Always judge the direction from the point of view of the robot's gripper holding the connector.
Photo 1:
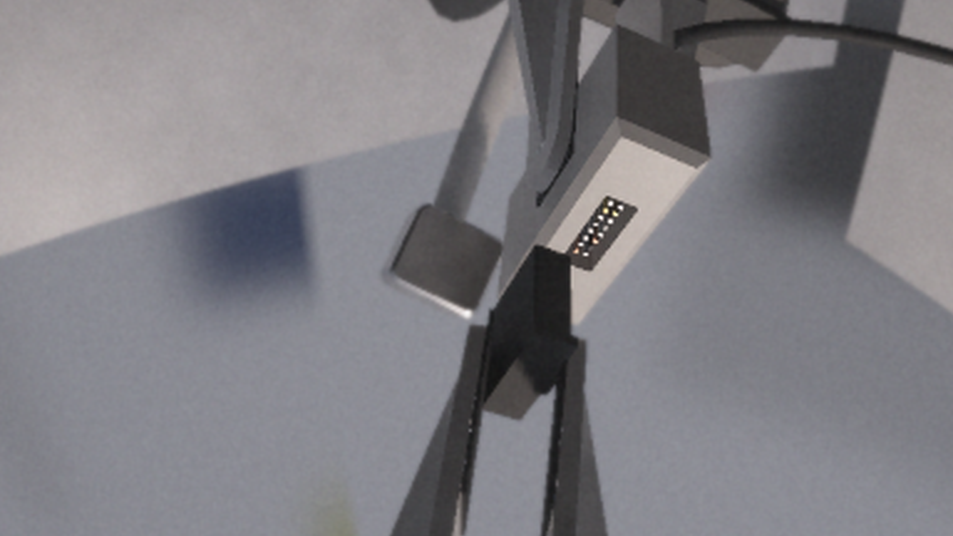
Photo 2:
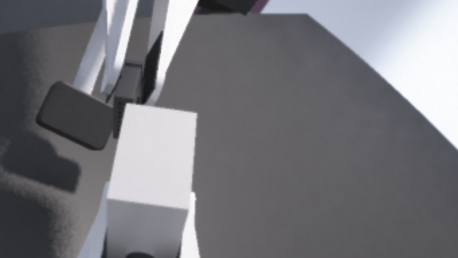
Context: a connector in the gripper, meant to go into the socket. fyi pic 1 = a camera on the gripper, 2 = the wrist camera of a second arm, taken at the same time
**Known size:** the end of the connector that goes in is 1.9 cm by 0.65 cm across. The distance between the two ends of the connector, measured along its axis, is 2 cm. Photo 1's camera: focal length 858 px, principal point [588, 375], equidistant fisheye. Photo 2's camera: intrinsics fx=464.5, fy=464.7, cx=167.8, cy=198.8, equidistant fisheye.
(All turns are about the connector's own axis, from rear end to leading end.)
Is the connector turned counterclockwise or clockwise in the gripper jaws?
clockwise
